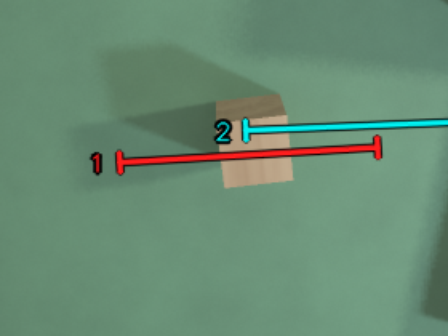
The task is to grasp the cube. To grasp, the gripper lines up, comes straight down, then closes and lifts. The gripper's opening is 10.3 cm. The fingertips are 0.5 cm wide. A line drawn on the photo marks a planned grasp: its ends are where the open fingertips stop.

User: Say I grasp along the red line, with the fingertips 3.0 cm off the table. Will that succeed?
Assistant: No.
